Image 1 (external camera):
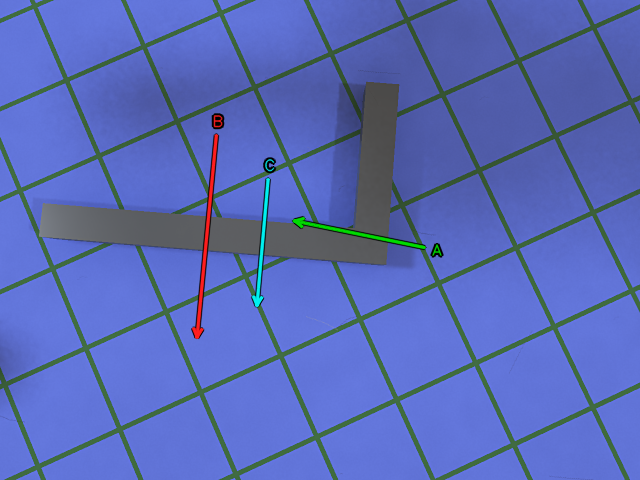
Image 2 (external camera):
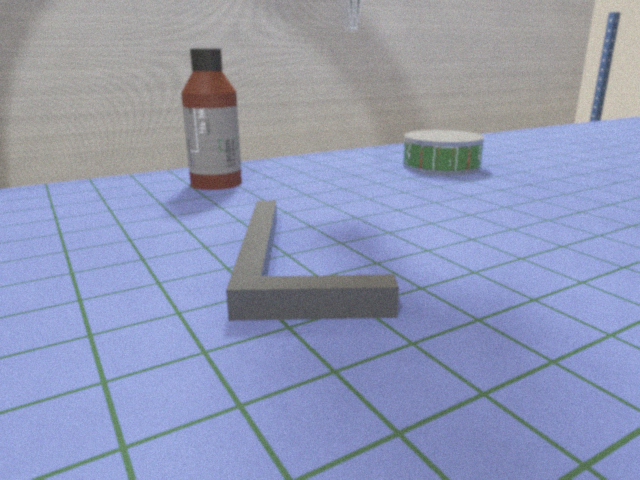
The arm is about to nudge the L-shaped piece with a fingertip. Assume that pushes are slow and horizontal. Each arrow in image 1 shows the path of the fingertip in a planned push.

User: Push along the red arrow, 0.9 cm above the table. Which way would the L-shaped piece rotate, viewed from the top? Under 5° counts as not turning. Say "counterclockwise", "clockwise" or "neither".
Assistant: counterclockwise

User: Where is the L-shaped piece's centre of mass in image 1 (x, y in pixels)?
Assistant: (265, 212)
